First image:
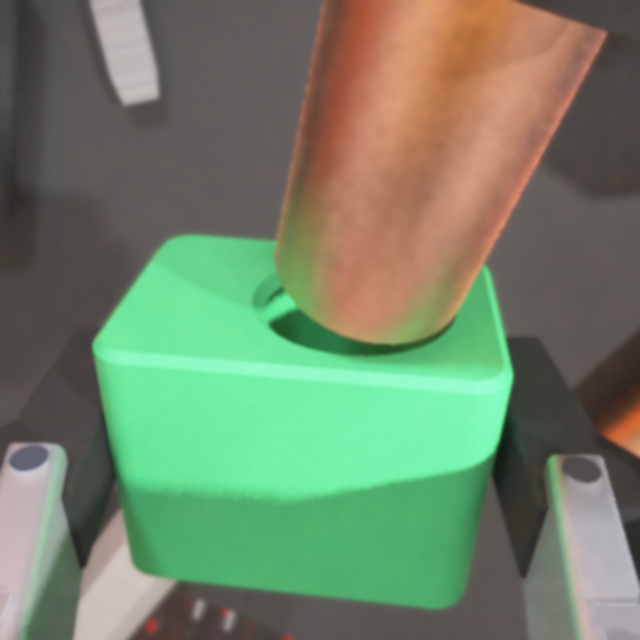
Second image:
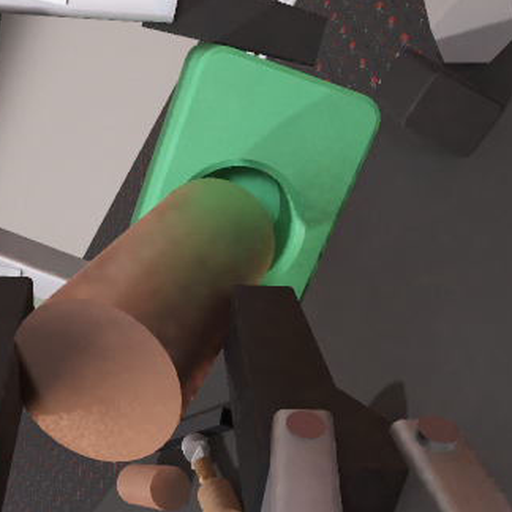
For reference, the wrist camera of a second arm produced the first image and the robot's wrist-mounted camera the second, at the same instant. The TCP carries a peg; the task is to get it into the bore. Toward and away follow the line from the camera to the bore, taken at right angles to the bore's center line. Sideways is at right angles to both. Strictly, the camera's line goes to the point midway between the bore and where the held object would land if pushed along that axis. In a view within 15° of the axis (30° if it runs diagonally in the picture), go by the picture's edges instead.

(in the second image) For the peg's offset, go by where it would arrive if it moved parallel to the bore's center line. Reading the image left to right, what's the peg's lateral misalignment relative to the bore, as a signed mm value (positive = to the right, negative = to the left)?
-5 mm
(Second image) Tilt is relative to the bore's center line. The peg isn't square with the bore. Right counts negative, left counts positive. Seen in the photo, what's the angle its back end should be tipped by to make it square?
-21°
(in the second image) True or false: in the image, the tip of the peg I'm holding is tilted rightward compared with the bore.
True
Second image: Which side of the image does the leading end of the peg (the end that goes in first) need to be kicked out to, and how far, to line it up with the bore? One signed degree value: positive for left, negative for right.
21°
